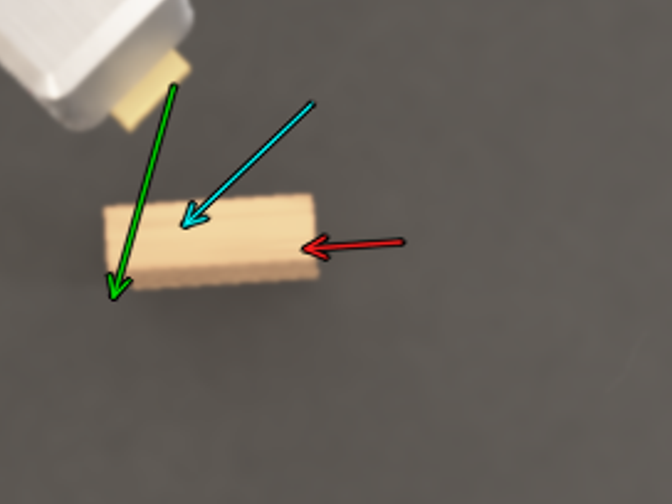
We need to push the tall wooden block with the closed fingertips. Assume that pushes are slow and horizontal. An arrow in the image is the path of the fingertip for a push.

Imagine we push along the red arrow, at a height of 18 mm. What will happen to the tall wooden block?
It slides along with almost no turn.
